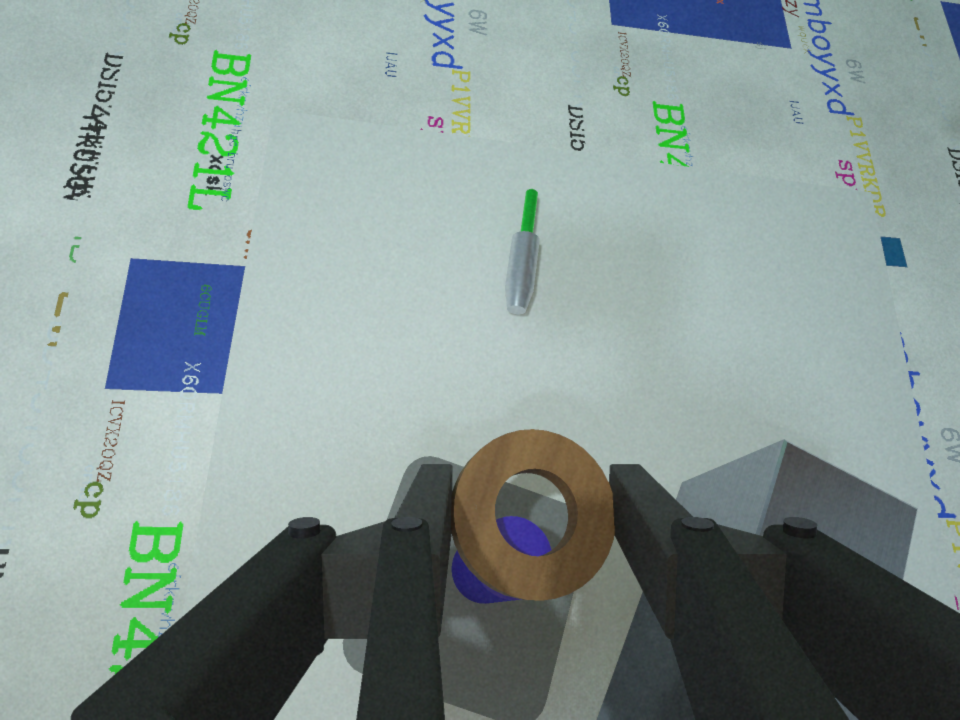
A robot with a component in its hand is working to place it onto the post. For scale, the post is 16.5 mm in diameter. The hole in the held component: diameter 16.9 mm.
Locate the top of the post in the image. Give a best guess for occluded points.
[513, 557]
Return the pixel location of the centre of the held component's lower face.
[528, 514]
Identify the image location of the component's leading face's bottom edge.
[529, 599]
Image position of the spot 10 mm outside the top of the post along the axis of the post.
[524, 552]
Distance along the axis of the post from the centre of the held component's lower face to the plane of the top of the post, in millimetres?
Can't tell exactly when looking along the axis: about 0 to 12 mm. A side view would settle it.
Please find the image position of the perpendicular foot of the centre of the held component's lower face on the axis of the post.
[515, 556]
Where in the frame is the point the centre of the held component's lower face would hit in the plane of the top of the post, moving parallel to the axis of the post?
[525, 516]
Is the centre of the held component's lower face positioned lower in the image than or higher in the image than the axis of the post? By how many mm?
8.3 mm higher
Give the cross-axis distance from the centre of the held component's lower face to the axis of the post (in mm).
8.8
